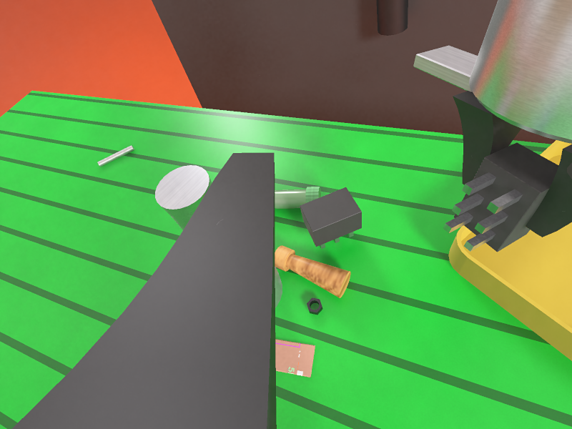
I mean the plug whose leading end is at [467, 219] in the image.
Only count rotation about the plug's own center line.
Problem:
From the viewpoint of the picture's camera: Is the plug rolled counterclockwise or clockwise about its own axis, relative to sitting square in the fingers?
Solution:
clockwise
